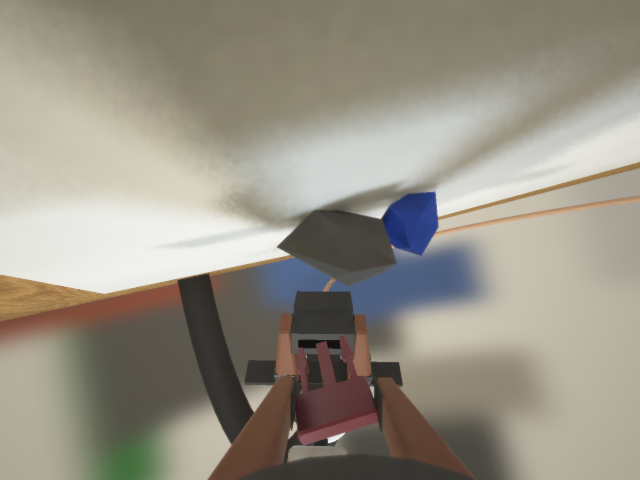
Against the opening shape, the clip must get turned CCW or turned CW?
CW
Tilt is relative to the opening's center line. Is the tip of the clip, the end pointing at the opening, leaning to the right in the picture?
No
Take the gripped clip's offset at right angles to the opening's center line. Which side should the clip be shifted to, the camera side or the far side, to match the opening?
The far side, 12.0 mm.
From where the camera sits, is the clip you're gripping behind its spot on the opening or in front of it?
In front
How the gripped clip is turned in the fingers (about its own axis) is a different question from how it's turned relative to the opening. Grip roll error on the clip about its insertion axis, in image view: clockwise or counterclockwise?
counterclockwise
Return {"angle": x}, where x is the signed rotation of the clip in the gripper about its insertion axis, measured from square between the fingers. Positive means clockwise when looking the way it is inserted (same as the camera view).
{"angle": -13}
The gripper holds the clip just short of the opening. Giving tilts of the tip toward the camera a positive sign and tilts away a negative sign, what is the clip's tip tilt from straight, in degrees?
+6°
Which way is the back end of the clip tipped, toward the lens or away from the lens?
Away from the lens
